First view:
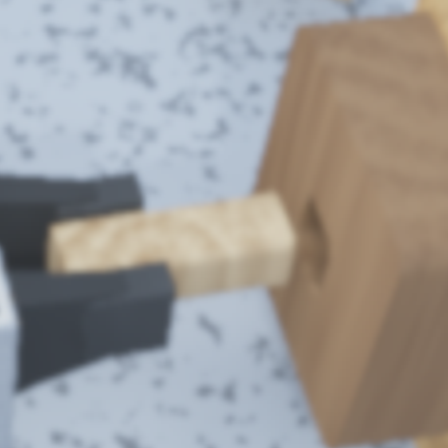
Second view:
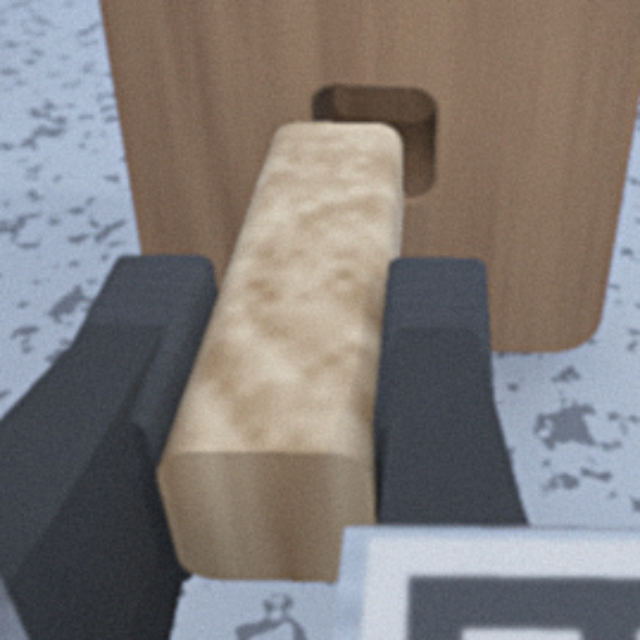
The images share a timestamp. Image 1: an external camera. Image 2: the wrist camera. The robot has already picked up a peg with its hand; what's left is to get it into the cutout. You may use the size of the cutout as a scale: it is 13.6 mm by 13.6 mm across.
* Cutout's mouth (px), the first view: (312, 244)
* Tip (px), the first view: (279, 238)
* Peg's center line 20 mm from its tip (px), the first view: (172, 254)
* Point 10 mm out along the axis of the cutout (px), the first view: (259, 250)
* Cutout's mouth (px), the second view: (373, 146)
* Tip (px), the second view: (339, 179)
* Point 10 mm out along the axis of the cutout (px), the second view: (366, 193)
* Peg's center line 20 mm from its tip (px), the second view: (314, 304)
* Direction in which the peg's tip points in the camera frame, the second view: [0.01, -0.54, 0.84]
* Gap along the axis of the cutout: 5.1 mm
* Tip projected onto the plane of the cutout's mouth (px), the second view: (344, 156)
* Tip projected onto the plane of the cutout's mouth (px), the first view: (305, 234)
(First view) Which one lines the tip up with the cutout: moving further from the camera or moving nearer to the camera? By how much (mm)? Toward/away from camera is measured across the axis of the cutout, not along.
3.0 mm nearer
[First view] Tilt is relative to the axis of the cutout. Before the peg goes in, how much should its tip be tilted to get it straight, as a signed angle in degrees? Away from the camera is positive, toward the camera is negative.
+1.9°
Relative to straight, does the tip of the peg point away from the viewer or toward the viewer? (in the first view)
toward
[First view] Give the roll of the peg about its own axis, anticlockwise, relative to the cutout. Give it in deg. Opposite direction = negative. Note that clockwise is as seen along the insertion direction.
1.7
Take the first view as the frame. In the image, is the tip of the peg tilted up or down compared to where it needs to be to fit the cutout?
up
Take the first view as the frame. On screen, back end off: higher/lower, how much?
Lower, 1.5°
